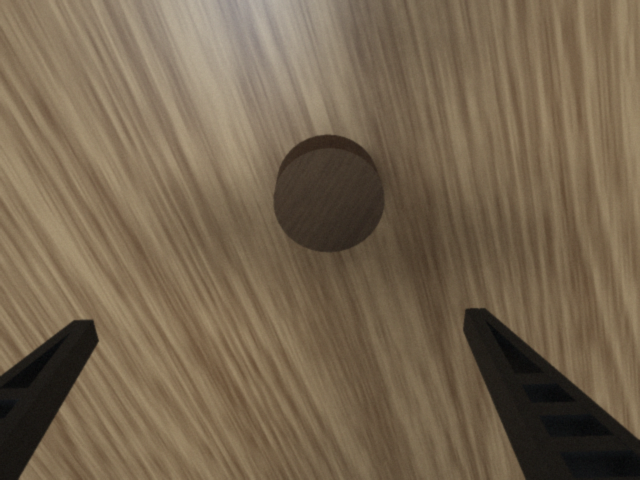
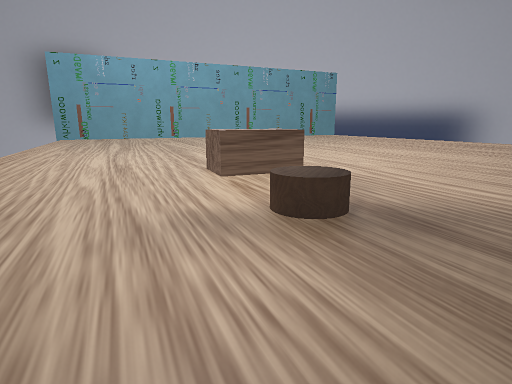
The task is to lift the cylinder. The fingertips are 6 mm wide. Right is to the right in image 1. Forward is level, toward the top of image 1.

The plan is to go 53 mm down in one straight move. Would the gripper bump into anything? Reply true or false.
false
